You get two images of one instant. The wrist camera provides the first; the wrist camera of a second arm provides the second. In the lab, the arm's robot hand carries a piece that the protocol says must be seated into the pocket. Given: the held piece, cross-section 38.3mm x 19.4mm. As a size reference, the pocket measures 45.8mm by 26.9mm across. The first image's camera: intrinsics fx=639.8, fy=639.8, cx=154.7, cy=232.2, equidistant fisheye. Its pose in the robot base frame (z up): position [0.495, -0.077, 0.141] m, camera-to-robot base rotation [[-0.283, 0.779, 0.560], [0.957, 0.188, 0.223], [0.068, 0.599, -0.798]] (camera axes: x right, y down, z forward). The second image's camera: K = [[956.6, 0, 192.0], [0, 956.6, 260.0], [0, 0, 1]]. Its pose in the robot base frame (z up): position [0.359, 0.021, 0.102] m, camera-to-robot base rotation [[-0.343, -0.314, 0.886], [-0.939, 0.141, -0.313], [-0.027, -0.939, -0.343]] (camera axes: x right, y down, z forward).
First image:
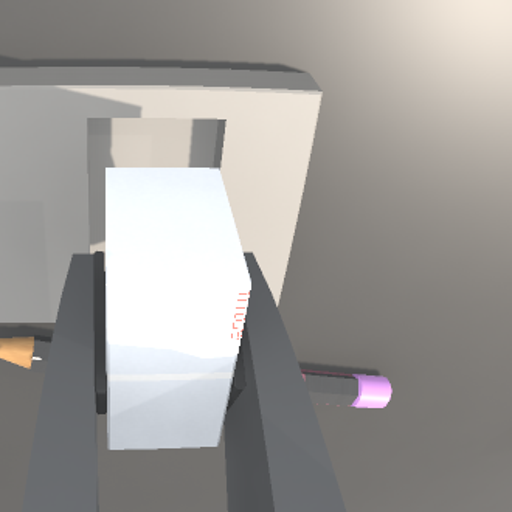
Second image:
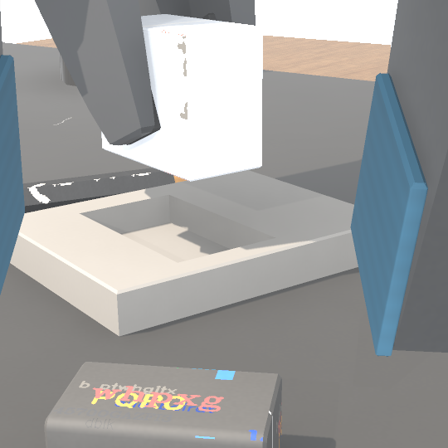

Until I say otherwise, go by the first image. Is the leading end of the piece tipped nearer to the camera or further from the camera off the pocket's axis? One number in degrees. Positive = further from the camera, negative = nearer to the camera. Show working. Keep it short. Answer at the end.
Leading end at (157,254)
30 mm back along its center line: (170,376)
If it were straight, that would be at (170,376)
The difference has a component of 0.1 px nearer to the camera
At about 4.17 px/mm, that's 0.1 / 4.17 = 0.0 mm
Its tail end leans asin(0.0 / 30) = 0° that way
=> 0
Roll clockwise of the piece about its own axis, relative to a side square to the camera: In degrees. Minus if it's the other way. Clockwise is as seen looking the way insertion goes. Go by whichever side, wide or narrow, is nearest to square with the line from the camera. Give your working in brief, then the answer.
Across its leading end, its midline runs from (107,254) to (205,253)
Square to the camera, that would run from (108,259) to (206,248)
So it's rolled about 8° clockwise
=> 8
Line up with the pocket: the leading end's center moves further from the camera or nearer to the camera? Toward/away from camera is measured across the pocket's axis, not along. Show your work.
The first image: leading end at (157,254), pocket at (152,214)
The second image: leading end at (178,158), pocket at (172,225)
Let g be the gap along the axis, d the offset away from the first image's camera, and s the offset to the right in the first image
s ≈ 0.1 mm
In the first image it looks 7.4 mm out along the axis: 0.58 g + 0.81 d = 7.4
In the second image it looks 15.5 mm out along the axis: 0.95 g + 0.24 d - 0.2 s = 15.5
Solving: g = 17.1 mm, d = -3.1 mm
=> further
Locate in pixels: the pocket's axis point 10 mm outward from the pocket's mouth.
(155,243)
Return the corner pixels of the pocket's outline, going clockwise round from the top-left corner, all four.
(87,117), (226,119), (204,294), (90,295)
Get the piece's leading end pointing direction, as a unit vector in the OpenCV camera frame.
[-0.07, -0.60, 0.80]
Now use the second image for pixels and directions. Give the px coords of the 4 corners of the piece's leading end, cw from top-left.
(105,149), (169,138), (259,167), (190,181)
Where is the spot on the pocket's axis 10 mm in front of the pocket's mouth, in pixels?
(171,185)
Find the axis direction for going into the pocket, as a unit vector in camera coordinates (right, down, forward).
[0.03, 0.94, 0.34]
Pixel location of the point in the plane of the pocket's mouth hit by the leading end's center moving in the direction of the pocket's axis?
(181,227)
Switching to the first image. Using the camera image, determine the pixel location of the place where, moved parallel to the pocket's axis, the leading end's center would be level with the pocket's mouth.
(151,202)
